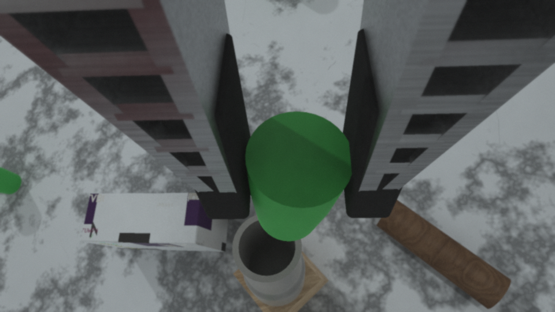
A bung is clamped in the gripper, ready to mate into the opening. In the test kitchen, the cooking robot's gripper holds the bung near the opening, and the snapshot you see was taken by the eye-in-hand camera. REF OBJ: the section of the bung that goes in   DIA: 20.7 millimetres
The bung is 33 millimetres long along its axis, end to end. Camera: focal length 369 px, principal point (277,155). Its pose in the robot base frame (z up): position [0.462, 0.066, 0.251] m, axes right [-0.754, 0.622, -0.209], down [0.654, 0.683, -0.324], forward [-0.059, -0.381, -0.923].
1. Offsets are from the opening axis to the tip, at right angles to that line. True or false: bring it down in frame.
True
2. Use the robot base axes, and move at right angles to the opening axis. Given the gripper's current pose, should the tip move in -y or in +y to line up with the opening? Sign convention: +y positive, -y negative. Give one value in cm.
-0.48
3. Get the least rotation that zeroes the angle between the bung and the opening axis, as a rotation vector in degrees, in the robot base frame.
[3, 4, 1]
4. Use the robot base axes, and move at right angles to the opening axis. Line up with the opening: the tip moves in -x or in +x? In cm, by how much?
+x, 0.74 cm
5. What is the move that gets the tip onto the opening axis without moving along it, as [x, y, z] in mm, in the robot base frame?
[7.4, -4.8, 1.5]
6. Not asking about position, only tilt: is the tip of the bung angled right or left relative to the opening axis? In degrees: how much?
left, 6 deg
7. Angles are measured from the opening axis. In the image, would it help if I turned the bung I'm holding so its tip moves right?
Yes
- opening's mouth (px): (266,246)
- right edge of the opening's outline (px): (295,245)
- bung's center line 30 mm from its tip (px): (298,162)
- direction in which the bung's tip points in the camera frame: [-0.04, 0.46, 0.89]
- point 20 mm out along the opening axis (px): (262,231)
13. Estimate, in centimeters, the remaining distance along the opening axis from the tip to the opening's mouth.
Can't tell exactly from nearly end-on: about 2.40 to 3.90 cm. A look from the side would help.
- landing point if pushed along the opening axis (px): (291,243)
